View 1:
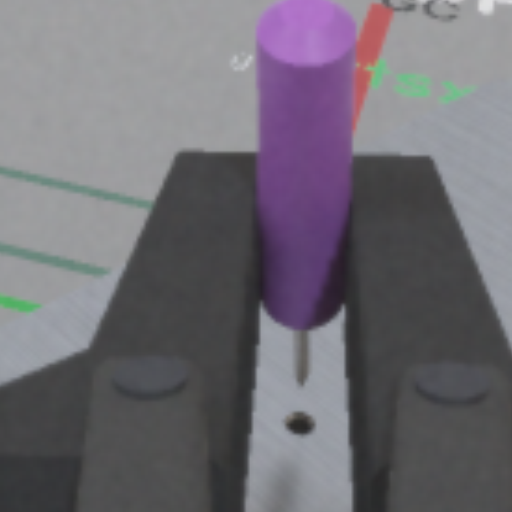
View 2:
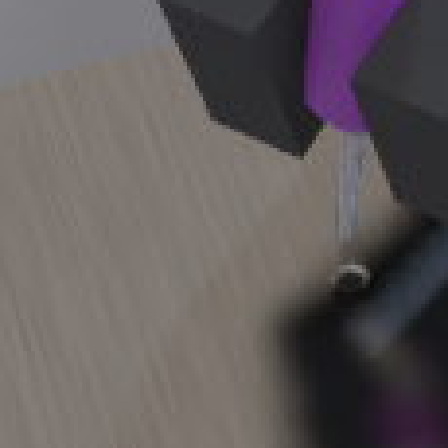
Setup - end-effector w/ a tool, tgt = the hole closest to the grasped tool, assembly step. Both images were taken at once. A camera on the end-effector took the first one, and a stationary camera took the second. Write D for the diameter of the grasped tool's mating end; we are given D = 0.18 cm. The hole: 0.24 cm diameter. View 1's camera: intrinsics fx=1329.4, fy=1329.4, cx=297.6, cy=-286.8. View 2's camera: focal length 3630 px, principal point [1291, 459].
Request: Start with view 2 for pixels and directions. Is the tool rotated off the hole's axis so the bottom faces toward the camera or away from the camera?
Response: Toward
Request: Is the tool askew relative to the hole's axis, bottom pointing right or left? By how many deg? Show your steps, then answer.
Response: Bottom at [342, 248]
20 mm back along its center line: [363, 46]
If it were straight, that would be at [300, 74]
The difference has a component of 67.4 px right
At about 12.89 px/mm, that's 67.4 / 12.89 = 5.2 mm
Its tail end leans asin(5.2 / 20) = 15° that way, so its bottom points left
=> Left, 15°
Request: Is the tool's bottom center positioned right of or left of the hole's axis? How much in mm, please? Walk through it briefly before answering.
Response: Bottom at [342, 248], hole at [349, 277]
Gap along the axis ≈ 4.1 mm
Pushed straight in, it lands at [350, 282]
Its miss has a component of 0.3 px right
Scale that way ≈ 12.2 px/mm
Offset = 0.3 / 12.2 = 0.0 mm
=> 0.0 mm
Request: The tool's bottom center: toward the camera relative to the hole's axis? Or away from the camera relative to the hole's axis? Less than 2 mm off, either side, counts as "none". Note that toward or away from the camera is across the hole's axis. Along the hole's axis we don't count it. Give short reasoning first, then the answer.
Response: View 2: bottom at [342, 248], hole at [349, 277]
View 1: bottom at [300, 386], hole at [299, 423]
Let g be the gap along the axis, d the offset away from view 2's camera, and s the offset to the right in view 2
s ≈ 0.0 mm
In view 2 it looks 2.5 mm out along the axis: 0.7 g + 0.72 d = 2.5
In view 1 it looks 3.3 mm out along the axis: 0.76 g - 0.44 d - 0.48 s = 3.3
Solving: g = 4.1 mm, d = -0.5 mm
=> none
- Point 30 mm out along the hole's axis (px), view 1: [334, 167]
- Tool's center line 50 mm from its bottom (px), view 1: [306, 21]
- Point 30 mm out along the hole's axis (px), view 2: [286, 15]
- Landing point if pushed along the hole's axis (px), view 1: [296, 420]
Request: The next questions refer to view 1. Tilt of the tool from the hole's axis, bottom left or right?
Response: Right
